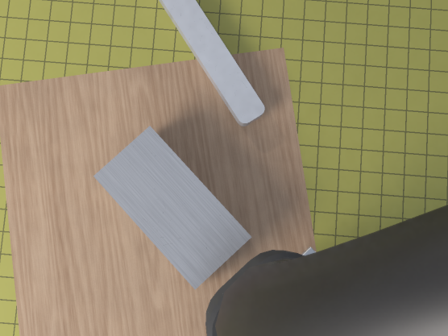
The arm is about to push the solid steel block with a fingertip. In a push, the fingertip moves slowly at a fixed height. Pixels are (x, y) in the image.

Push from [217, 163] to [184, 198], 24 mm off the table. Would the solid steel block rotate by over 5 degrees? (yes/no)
no
